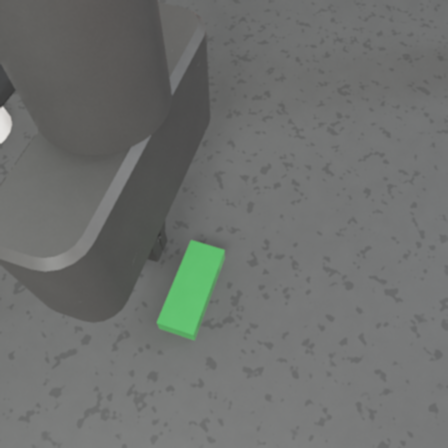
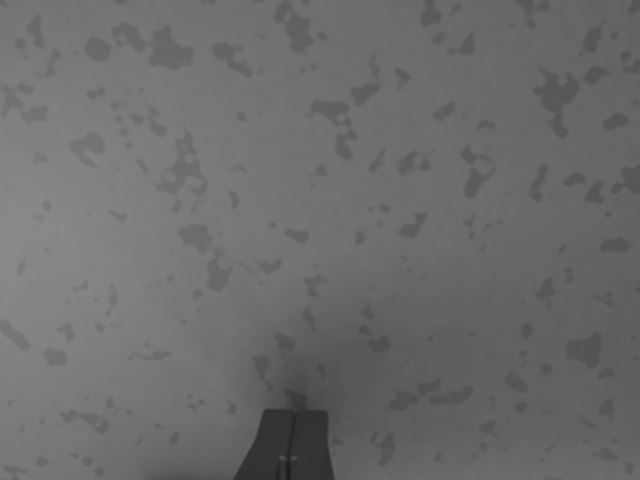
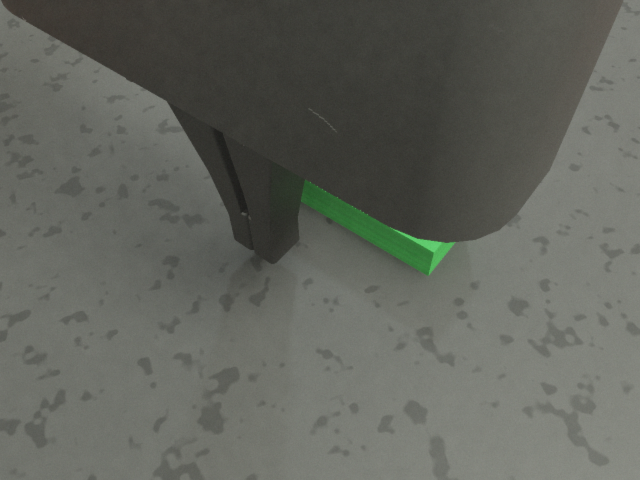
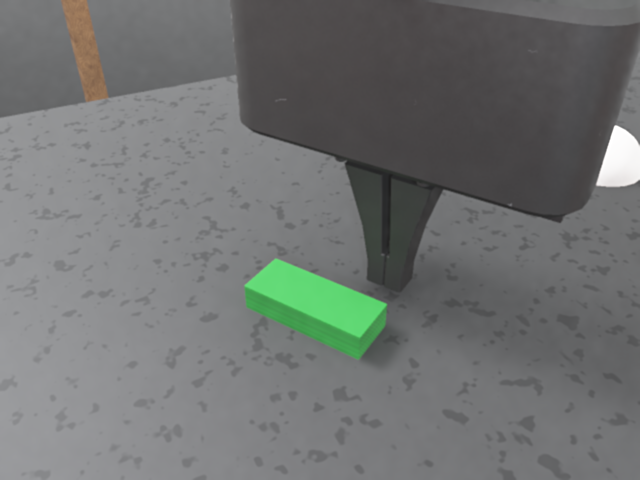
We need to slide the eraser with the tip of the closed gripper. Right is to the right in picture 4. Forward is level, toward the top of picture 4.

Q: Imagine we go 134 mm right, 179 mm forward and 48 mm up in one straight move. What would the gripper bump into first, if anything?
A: Nothing
